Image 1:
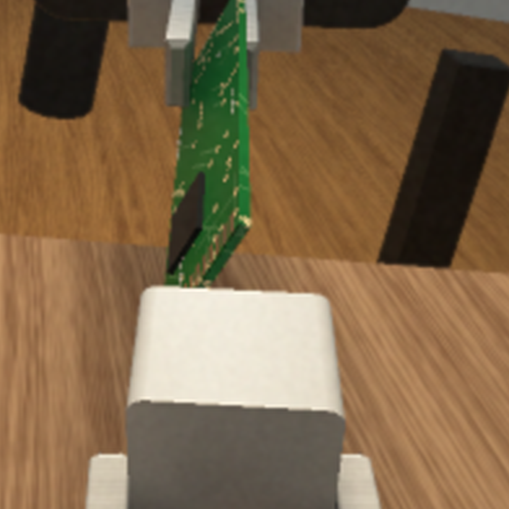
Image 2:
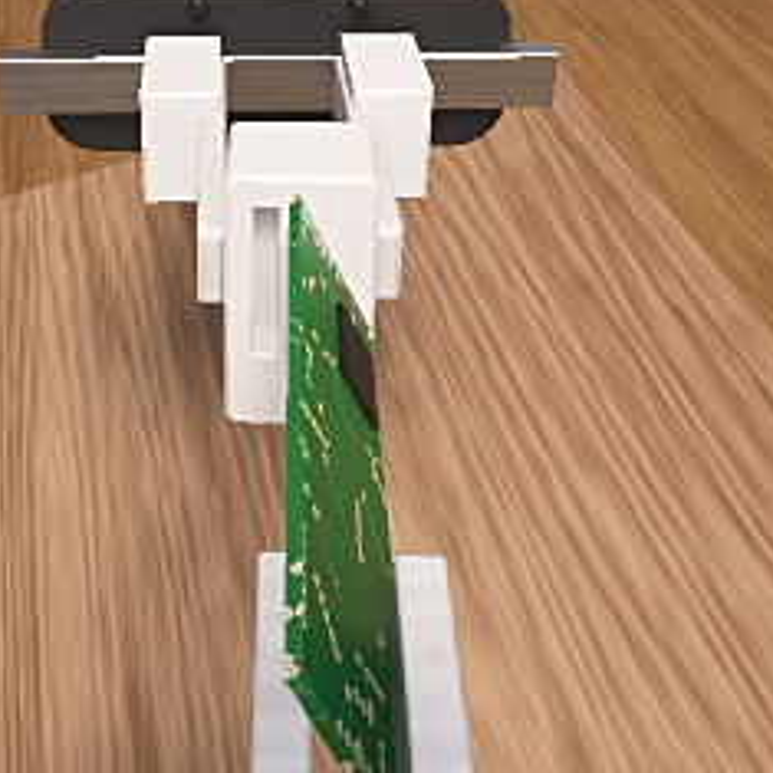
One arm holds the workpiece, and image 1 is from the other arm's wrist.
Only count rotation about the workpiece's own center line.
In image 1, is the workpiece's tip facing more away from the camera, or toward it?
toward
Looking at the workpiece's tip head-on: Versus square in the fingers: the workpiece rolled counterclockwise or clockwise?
clockwise
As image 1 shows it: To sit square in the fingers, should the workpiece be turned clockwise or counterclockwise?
counterclockwise
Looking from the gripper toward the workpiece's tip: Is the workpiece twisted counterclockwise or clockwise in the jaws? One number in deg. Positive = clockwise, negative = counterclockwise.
-25
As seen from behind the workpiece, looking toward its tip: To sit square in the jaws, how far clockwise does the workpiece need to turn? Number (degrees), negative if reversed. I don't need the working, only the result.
25
